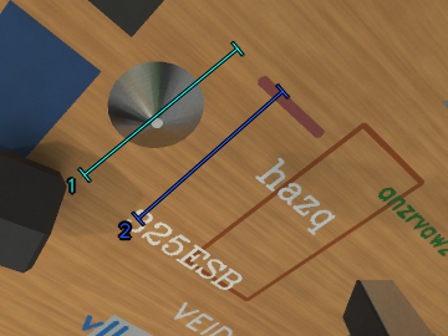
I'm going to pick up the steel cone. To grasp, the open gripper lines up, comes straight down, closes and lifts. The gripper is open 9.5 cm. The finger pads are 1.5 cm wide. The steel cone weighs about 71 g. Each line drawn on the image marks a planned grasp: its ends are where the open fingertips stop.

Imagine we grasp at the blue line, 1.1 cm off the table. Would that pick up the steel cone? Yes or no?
No
